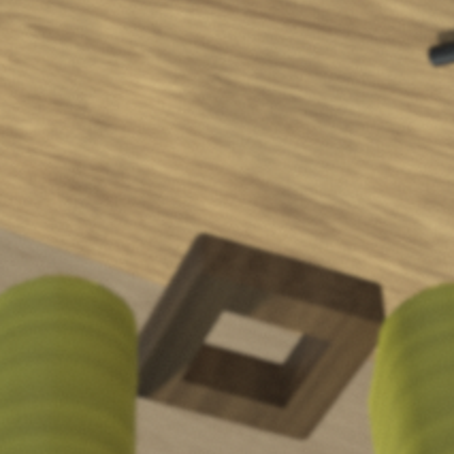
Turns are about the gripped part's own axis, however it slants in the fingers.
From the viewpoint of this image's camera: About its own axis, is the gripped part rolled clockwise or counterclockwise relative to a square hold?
clockwise

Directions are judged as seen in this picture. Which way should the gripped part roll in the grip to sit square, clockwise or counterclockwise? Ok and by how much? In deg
20 degrees counterclockwise

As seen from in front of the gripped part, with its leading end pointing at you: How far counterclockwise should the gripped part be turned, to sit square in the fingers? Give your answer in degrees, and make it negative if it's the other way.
-20
